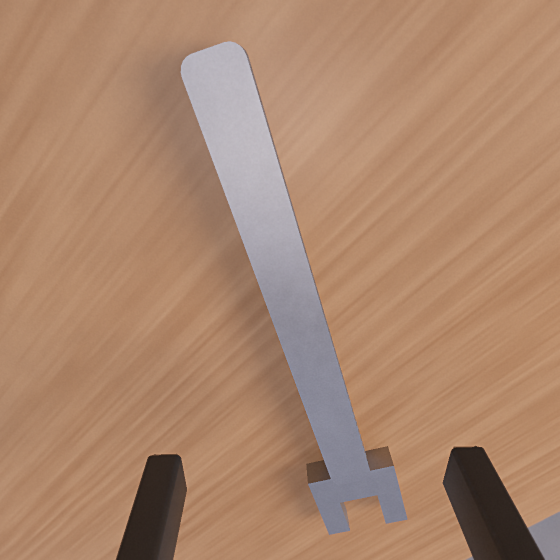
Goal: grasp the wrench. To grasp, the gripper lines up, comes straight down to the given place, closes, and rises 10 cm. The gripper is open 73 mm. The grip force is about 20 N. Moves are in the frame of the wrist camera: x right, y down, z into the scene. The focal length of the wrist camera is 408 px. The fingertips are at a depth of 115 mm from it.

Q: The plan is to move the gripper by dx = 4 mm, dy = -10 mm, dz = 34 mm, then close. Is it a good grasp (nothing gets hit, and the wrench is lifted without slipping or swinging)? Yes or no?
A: No

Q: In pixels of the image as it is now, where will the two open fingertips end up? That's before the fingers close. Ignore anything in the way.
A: [217, 398] and [417, 393]
